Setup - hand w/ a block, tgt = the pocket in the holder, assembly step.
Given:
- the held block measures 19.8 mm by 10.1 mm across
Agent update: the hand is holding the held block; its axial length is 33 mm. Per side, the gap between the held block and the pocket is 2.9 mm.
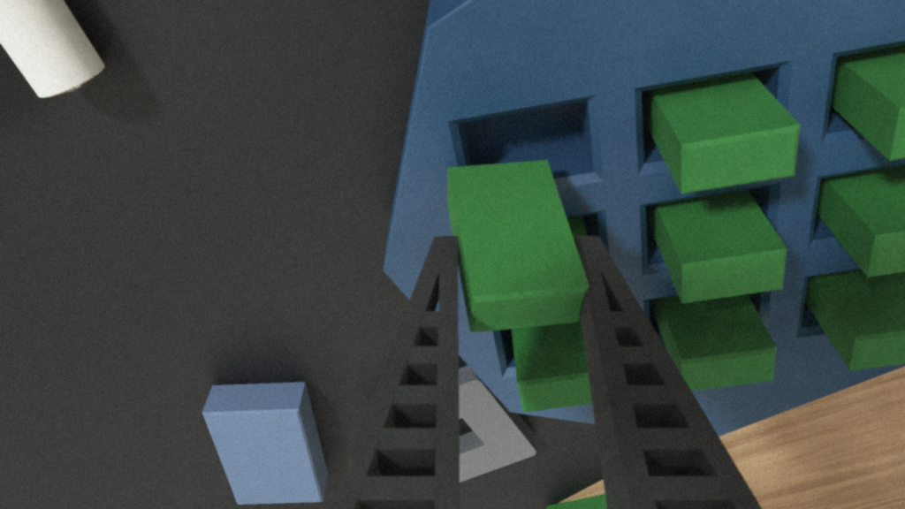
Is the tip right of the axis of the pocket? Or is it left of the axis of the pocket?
left
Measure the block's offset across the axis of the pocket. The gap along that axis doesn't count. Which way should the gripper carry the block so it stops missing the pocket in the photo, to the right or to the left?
It should carry it to the right.
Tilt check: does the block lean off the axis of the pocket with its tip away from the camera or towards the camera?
towards
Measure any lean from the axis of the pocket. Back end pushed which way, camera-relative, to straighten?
Toward the camera.
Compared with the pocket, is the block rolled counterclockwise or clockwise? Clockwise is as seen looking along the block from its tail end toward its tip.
clockwise
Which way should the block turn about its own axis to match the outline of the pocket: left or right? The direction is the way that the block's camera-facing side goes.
left
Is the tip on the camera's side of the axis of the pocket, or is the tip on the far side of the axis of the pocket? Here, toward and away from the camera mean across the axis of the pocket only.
far side
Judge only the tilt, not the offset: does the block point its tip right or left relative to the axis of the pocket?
left
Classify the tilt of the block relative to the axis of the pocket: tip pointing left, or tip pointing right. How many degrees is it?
left, 5°
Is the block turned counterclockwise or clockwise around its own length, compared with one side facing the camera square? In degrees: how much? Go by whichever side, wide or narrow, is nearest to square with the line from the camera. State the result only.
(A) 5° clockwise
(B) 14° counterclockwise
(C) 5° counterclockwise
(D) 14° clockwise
D
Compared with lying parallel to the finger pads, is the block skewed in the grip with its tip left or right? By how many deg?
left, 8°
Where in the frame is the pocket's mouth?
[527, 152]
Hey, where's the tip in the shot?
[495, 180]
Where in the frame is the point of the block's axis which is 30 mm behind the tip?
[525, 297]
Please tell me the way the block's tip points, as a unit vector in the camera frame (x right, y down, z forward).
[-0.13, -0.75, 0.65]
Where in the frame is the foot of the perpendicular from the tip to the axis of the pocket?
[528, 157]
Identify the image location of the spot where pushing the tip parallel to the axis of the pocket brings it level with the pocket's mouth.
[495, 174]
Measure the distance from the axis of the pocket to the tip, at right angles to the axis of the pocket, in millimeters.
8.2 mm
